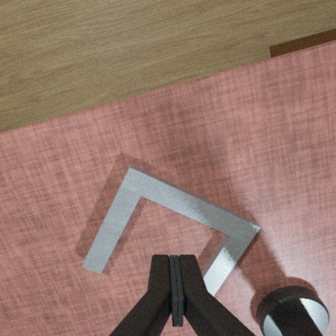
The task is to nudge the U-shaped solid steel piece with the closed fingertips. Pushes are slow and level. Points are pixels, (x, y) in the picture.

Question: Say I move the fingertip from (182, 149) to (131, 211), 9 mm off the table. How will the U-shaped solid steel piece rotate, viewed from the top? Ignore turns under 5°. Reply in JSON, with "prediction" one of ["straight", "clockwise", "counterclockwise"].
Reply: {"prediction": "counterclockwise"}
